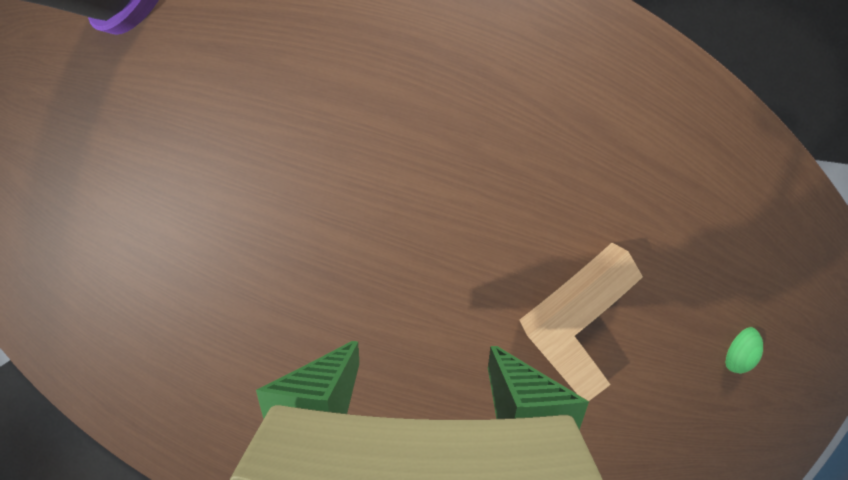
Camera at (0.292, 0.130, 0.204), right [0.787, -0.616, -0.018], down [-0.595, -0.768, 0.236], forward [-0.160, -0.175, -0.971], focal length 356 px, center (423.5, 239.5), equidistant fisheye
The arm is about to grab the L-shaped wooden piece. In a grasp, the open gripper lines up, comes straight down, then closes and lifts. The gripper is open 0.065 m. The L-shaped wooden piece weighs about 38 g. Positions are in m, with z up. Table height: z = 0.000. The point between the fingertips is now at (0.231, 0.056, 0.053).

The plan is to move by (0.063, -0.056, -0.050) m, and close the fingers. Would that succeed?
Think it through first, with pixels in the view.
Open fingertips: (507, 319) and (598, 317)
Their height above the table: 0.003 m
Way in: clear.
The fingers overlap it by 0.018 m from their tips.
Width at the pads: 0.044 m
Once gripped, the pads press on it about 20° from head-on.
Weight: about 38 g
Center of mass: (579, 327), 0.018 m horizontally from the middle of where it's gripped
The pads can hold that.
Answer: Yes

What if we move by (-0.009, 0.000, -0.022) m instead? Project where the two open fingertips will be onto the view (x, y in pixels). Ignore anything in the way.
(354, 340) and (470, 344)
